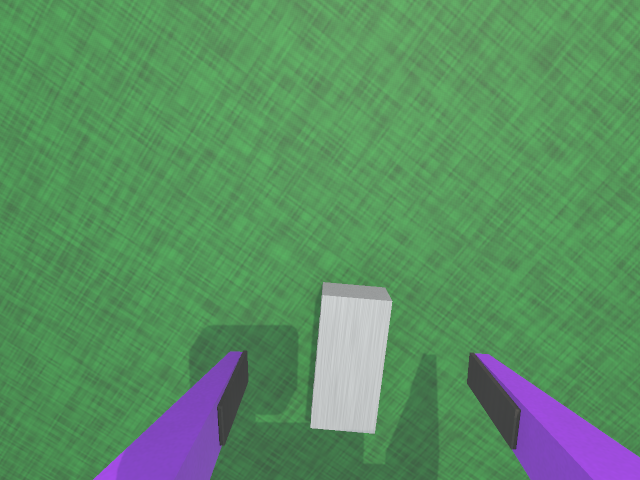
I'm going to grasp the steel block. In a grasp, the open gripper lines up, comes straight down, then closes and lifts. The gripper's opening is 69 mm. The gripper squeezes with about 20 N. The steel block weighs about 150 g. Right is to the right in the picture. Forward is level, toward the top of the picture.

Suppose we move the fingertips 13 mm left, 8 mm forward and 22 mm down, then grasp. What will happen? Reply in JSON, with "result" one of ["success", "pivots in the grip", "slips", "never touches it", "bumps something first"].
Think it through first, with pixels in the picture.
Open fingertips: (225, 313) and (409, 314)
Their height above the table: 7 mm
Way in: clear.
The fingers overlap it by 7 mm from their tips.
Width at the pads: 26 mm
Once gripped, the pads press on it about 5° from head-on.
Weight: about 150 g
Center of mass: (348, 356), 18 mm horizontally from the middle of where it's gripped
The pads can hold that.
Answer: {"result": "success"}
